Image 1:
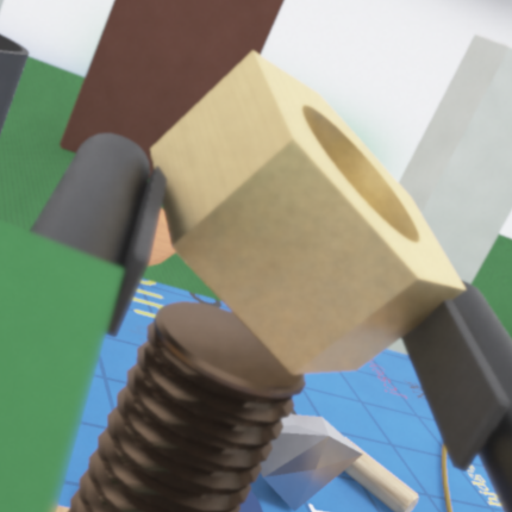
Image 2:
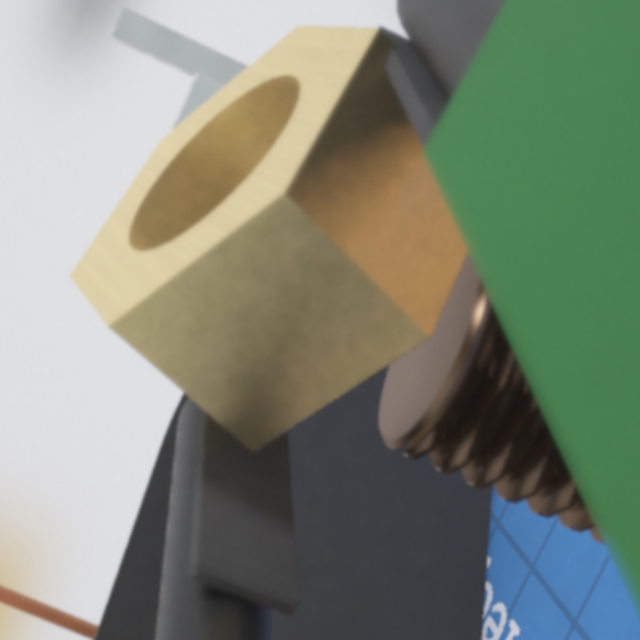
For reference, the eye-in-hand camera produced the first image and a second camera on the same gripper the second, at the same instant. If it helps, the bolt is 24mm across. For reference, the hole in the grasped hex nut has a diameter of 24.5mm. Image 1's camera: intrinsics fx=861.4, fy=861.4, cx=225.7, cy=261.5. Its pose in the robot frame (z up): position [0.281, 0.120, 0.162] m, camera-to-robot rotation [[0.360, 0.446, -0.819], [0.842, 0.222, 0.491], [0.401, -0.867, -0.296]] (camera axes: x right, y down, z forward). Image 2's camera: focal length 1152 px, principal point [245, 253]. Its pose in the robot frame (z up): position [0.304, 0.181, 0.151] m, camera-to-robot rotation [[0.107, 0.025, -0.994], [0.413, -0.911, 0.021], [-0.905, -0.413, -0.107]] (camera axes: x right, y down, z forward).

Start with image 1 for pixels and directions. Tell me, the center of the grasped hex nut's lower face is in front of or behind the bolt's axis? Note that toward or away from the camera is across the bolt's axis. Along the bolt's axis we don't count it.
Behind

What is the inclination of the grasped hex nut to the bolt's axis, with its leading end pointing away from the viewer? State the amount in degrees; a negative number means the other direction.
4

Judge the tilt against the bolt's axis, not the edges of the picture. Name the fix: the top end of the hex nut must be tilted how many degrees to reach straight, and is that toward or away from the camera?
4 degrees away from the camera

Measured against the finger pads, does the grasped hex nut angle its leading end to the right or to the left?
Left

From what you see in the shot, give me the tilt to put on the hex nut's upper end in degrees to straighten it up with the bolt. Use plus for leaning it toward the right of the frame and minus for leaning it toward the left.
-23°

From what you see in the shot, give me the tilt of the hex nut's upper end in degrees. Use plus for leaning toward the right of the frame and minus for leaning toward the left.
23°

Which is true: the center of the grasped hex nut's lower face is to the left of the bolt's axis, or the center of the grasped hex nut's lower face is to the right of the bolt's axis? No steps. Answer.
Left

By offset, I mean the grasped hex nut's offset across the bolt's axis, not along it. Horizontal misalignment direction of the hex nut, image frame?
left
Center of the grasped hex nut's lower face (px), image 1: [254, 263]
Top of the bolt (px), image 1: [233, 341]
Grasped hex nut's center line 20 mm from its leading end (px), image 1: [359, 174]
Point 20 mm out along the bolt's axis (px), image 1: [293, 216]
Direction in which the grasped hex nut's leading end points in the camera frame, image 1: [-0.71, 0.61, 0.34]
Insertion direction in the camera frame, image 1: [-0.40, 0.87, 0.30]
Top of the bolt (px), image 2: [427, 344]
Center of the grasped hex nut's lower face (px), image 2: [339, 285]
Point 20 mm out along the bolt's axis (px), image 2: [254, 265]
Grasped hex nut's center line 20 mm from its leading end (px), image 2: [214, 163]
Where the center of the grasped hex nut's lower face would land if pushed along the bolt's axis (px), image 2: [418, 321]
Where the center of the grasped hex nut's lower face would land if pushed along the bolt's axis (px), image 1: [227, 320]

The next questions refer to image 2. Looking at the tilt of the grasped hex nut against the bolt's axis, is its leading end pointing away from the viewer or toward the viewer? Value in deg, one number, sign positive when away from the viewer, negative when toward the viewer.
16

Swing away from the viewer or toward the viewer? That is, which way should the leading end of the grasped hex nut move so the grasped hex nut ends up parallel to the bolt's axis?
Toward
